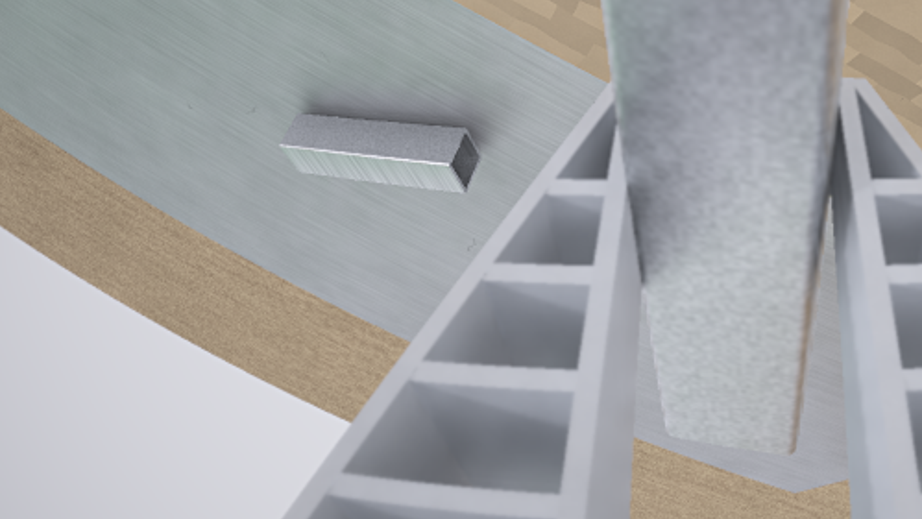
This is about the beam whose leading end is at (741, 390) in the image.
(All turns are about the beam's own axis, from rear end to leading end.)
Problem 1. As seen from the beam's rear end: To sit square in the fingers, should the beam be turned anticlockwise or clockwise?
anticlockwise
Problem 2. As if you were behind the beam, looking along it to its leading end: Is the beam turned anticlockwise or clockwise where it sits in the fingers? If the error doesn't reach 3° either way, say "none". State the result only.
clockwise
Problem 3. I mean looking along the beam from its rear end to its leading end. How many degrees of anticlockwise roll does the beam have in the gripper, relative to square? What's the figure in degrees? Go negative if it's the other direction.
-11
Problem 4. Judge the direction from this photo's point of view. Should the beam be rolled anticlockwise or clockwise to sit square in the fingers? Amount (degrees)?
anticlockwise, 11°
